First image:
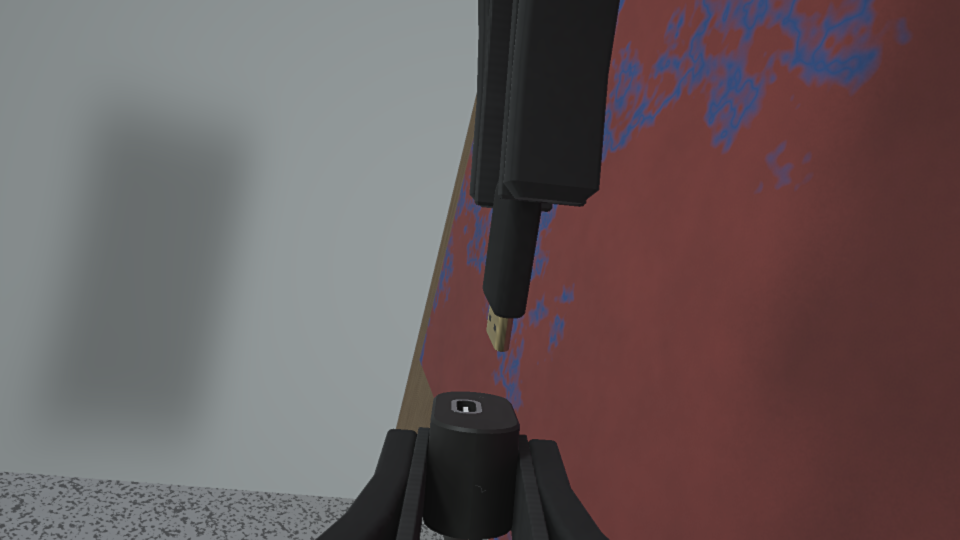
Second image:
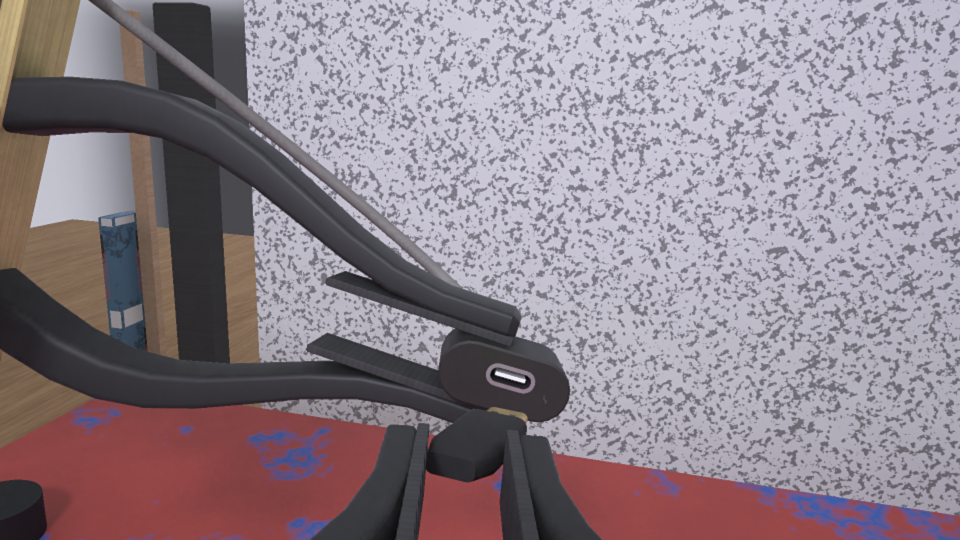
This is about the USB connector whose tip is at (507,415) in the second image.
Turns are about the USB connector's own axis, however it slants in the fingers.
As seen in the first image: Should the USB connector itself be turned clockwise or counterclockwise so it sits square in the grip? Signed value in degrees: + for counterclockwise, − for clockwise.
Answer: 0
